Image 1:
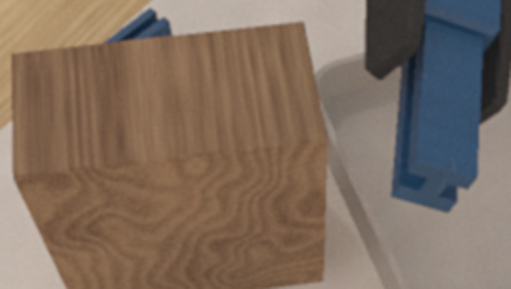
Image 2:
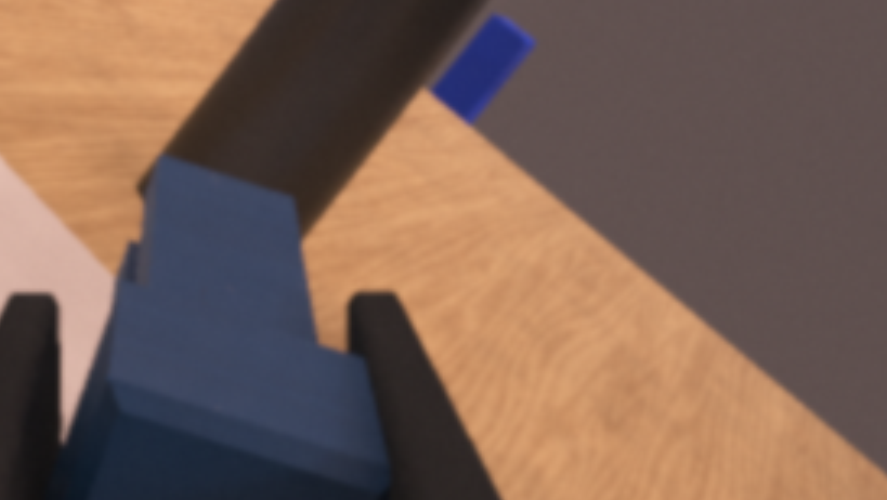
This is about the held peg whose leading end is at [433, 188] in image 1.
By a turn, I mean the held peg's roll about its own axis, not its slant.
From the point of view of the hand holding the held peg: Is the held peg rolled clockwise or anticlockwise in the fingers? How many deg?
19 degrees clockwise
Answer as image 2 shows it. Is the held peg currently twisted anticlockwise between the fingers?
No
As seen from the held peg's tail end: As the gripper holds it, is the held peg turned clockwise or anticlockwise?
Clockwise
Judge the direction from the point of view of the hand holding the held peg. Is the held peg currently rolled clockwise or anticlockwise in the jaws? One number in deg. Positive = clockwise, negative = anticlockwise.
19
